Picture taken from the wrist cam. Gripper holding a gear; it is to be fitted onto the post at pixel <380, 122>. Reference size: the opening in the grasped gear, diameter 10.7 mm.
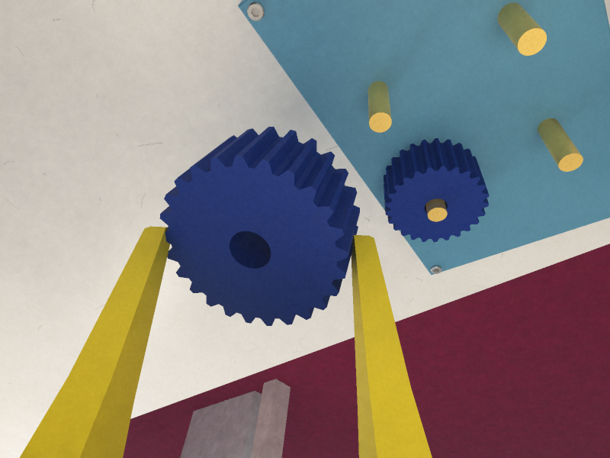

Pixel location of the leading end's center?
(277, 208)
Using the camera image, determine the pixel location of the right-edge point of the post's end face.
(391, 123)
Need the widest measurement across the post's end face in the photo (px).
23 px
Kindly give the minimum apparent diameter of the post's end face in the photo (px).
20 px
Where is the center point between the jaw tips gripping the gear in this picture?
(260, 236)
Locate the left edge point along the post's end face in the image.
(369, 122)
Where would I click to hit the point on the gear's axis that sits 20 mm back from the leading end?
(254, 243)
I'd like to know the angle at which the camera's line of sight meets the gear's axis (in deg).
32°
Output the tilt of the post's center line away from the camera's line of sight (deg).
30°
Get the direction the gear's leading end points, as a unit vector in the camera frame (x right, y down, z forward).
[0.23, -0.48, 0.84]
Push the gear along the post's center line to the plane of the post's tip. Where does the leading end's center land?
(299, 108)
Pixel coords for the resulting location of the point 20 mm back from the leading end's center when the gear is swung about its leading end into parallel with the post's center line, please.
(266, 259)
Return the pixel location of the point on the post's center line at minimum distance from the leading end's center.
(387, 227)
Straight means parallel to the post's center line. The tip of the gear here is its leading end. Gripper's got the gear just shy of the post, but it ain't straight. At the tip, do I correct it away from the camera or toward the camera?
Toward
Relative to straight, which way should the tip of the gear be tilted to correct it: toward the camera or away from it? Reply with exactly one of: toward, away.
toward
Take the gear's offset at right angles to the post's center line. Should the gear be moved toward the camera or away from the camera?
away from the camera
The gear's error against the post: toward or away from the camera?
Toward
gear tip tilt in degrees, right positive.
8
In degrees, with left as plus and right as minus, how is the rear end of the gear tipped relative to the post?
+8°
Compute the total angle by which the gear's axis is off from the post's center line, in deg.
16°
